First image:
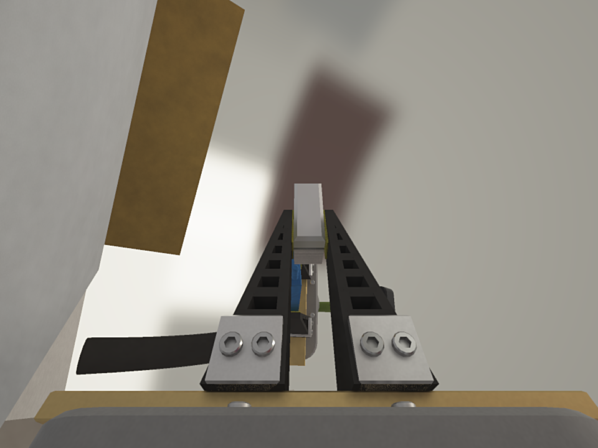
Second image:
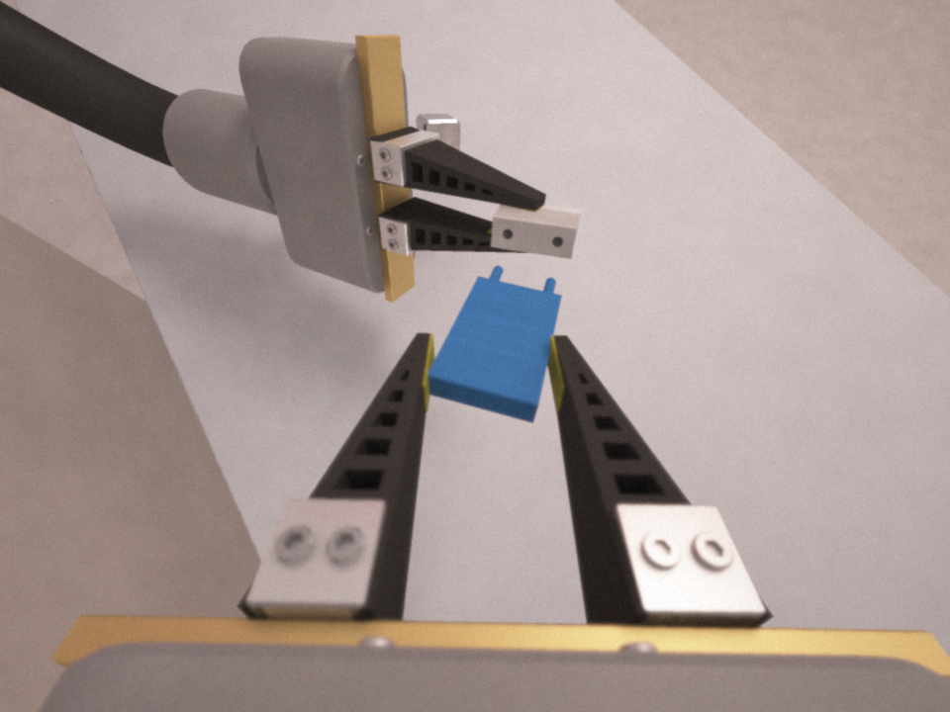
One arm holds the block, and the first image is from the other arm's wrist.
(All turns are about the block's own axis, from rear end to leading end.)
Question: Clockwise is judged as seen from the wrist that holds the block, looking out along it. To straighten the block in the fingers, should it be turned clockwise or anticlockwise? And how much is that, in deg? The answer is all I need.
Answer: Anticlockwise, 5°
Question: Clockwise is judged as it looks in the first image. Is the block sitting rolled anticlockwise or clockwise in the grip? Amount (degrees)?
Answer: Anticlockwise, 5°
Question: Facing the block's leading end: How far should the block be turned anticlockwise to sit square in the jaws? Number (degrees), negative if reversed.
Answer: -5
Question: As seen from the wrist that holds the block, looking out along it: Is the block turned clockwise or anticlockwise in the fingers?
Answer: Clockwise
